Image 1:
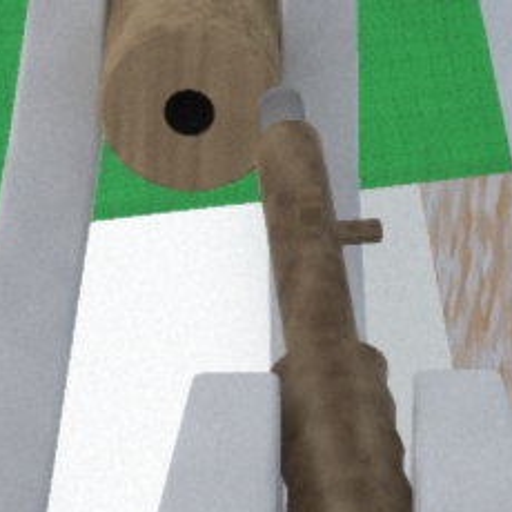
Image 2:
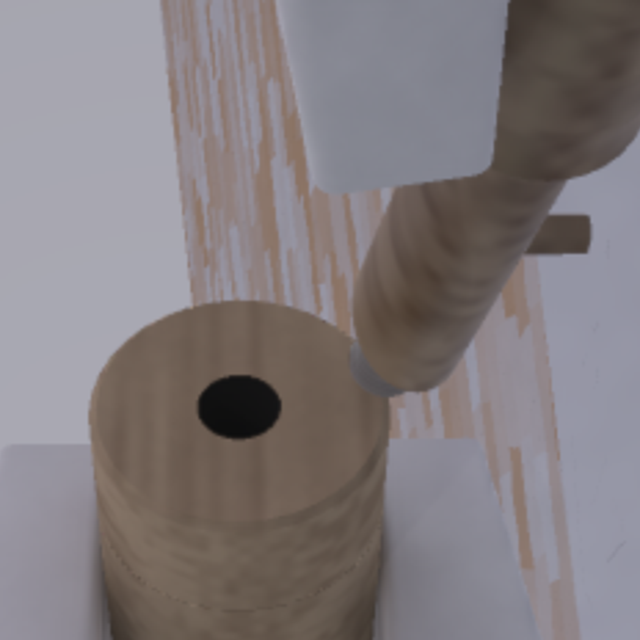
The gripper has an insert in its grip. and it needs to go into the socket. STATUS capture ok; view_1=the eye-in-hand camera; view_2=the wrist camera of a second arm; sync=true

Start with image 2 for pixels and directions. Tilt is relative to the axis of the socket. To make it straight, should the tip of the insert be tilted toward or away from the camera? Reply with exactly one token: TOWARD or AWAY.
TOWARD
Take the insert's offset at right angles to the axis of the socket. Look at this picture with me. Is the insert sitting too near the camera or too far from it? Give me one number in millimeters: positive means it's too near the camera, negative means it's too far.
-2.4 mm
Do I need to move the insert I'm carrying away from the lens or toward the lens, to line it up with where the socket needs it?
I need to move it toward the lens.
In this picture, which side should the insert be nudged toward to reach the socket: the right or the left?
It should be nudged toward the left.
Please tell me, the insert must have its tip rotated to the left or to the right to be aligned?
To the right.
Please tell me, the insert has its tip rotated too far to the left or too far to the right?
Too far to the left.
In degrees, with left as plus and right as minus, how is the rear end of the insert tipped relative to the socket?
-9°
